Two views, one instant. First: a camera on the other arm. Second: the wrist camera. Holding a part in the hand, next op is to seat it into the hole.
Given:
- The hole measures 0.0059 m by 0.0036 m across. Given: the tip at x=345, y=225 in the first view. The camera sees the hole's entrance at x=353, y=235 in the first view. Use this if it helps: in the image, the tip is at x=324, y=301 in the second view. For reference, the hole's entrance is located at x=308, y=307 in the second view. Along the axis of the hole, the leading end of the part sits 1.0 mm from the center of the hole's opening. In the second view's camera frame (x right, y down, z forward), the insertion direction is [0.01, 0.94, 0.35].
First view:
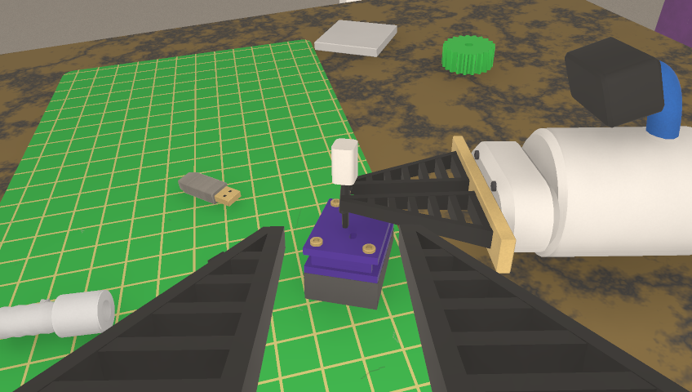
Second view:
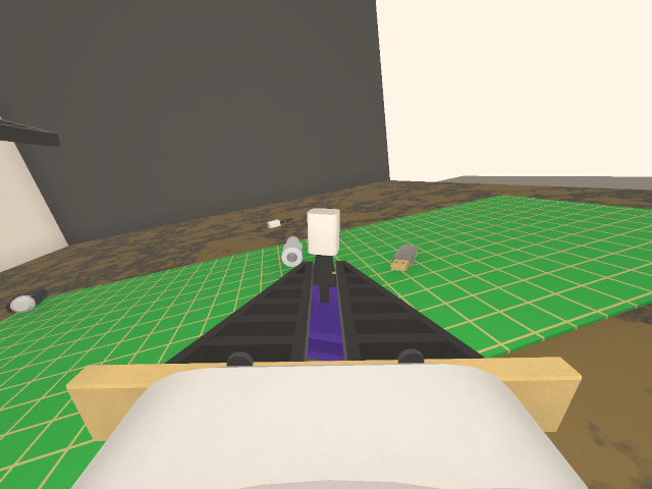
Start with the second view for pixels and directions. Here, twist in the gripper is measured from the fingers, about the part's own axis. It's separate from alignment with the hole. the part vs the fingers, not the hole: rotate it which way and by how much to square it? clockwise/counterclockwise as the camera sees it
counterclockwise, 14°
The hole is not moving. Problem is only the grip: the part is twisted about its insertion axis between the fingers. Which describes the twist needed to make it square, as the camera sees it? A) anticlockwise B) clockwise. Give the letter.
A
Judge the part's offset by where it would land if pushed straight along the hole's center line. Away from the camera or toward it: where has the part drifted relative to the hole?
Away from it
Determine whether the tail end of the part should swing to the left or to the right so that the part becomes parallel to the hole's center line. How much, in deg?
0°
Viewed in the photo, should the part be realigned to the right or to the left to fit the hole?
Left
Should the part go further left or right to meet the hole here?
left
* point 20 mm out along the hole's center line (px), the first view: x=352, y=202
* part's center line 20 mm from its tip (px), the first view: x=345, y=192
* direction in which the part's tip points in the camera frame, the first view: [0.01, 0.88, 0.48]
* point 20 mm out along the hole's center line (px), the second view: x=306, y=271
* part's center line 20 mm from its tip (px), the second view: x=324, y=265
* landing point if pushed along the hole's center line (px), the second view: x=324, y=302
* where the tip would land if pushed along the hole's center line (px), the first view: x=345, y=227
